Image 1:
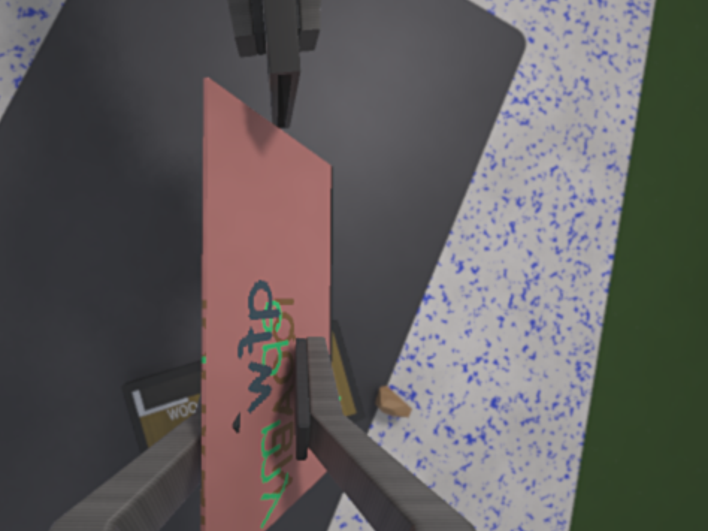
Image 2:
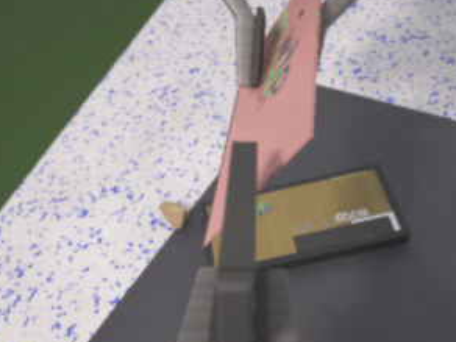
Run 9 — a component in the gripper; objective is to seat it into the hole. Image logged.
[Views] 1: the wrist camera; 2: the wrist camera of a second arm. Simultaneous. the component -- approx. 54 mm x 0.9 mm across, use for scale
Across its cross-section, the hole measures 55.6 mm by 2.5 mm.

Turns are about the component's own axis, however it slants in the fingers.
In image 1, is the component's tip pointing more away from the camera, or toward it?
away

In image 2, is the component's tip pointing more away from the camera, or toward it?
toward

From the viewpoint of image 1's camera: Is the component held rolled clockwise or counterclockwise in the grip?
counterclockwise

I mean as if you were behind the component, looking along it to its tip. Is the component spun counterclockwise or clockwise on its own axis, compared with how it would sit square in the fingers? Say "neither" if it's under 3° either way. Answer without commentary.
counterclockwise
